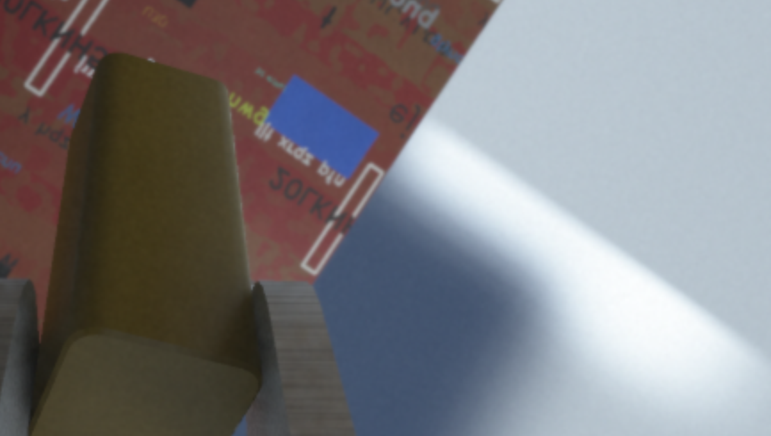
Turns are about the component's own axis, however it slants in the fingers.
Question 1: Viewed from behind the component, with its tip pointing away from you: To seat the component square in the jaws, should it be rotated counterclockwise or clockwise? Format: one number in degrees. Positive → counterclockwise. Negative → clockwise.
18
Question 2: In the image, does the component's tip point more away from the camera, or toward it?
Away
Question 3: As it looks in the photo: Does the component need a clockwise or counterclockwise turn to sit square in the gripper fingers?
Counterclockwise
